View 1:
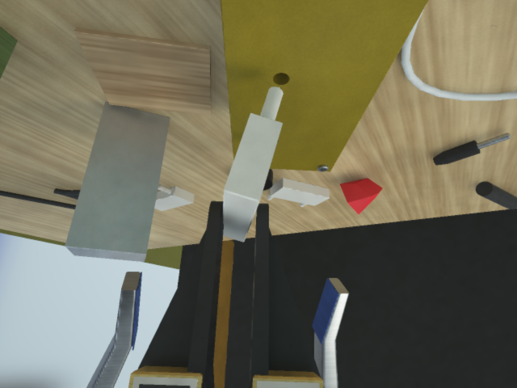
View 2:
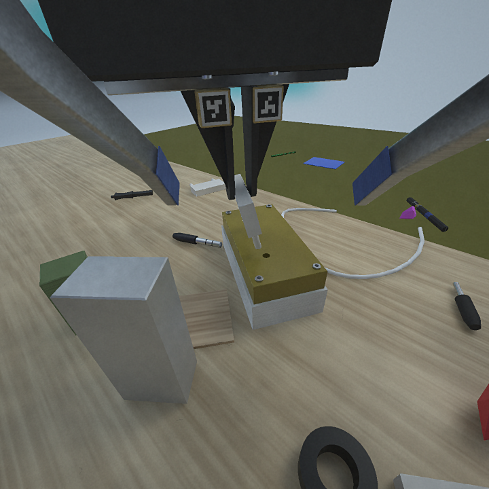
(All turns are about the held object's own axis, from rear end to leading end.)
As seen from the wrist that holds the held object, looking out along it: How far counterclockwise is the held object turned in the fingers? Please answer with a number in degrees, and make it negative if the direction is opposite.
-5
